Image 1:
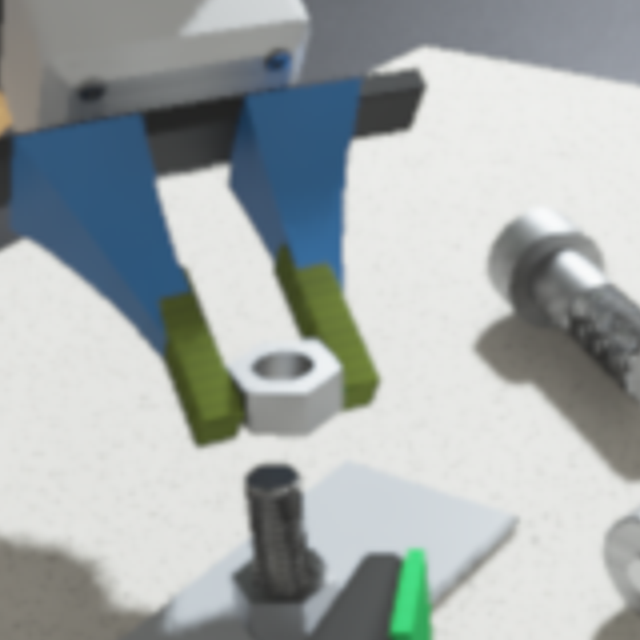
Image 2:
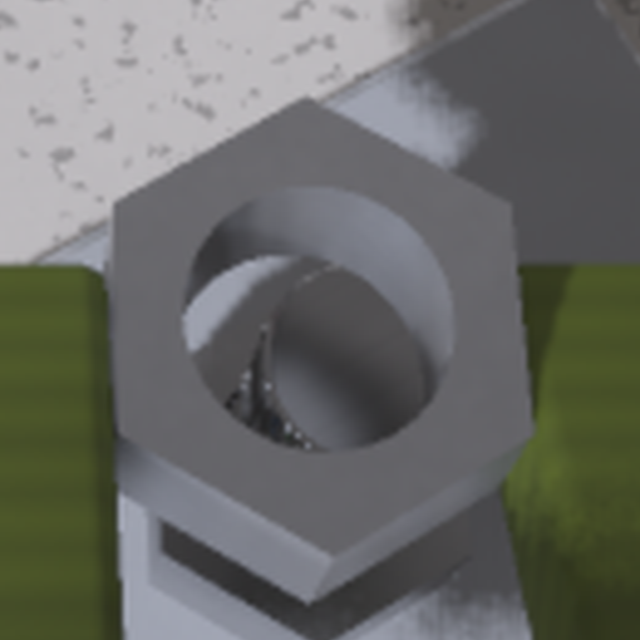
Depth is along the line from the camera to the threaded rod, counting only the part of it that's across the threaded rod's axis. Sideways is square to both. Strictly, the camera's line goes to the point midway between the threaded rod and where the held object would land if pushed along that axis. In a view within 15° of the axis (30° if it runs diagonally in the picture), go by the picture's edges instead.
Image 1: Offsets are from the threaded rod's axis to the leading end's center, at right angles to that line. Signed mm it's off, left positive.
-3.4 mm

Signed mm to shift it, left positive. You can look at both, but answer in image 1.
3.4 mm

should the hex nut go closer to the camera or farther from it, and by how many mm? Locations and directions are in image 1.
closer to the camera, 4.5 mm

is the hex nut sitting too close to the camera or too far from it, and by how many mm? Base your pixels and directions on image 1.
too far from the camera, 4.5 mm
